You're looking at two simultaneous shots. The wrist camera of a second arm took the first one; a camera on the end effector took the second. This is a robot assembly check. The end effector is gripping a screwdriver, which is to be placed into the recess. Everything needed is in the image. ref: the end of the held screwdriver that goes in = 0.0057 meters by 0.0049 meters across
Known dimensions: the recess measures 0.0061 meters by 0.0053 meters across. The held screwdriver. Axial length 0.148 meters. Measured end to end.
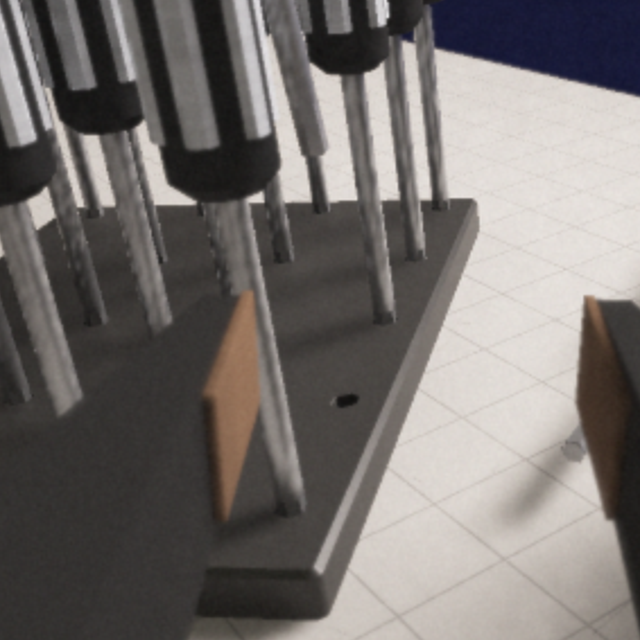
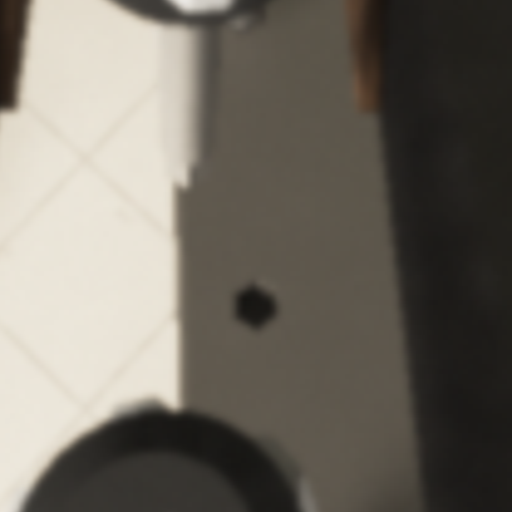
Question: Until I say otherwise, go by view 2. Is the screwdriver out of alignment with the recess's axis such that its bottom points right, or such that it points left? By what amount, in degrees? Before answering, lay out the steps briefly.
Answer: Bottom at (188, 162)
30 mm back along its center line: (188, 80)
If it were straight, that would be at (159, 82)
The difference has a component of 29.0 px right
At about 10.9 px/mm, that's 29.0 / 10.9 = 2.7 mm
Its back end leans asin(2.7 / 30) = 5° that way, so its bottom points left
=> 5° left

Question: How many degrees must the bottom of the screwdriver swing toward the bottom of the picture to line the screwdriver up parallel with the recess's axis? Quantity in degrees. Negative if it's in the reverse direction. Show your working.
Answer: Bottom at (188, 162)
30 mm back along its center line: (188, 80)
If it were straight, that would be at (159, 82)
The difference has a component of 1.8 px toward the top of the picture
At about 10.58 px/mm, that's 1.8 / 10.58 = 0.2 mm
Its back end leans asin(0.2 / 30) = 0° that way
=> 0

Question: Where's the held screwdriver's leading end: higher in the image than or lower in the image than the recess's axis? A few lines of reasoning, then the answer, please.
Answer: Bottom at (188, 162), recess at (256, 304)
Gap along the axis ≈ 58.5 mm
Pushed straight in, it lands at (226, 271)
Its miss has a component of 33.0 px toward the top of the picture
Scale that way ≈ 7.71 px/mm
Offset = 33.0 / 7.71 = 4.3 mm
=> higher

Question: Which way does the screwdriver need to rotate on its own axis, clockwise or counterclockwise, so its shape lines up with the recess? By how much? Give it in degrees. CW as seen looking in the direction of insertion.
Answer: 2° counterclockwise

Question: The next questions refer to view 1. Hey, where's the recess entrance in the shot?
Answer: (345, 400)

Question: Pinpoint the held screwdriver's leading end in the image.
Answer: (316, 153)

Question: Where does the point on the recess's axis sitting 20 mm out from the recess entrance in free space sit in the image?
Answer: (332, 320)

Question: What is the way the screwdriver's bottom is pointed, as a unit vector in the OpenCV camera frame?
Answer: [0.16, 0.87, 0.46]

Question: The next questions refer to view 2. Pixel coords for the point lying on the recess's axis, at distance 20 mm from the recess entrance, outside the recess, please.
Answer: (247, 274)

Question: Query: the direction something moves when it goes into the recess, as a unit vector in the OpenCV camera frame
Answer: [0.02, 0.41, 0.91]

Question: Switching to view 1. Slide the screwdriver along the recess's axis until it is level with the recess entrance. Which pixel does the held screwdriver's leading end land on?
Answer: (356, 410)

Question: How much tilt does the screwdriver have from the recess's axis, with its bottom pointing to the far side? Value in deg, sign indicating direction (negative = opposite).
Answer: -2

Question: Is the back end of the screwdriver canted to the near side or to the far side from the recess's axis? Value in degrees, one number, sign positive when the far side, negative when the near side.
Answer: +2
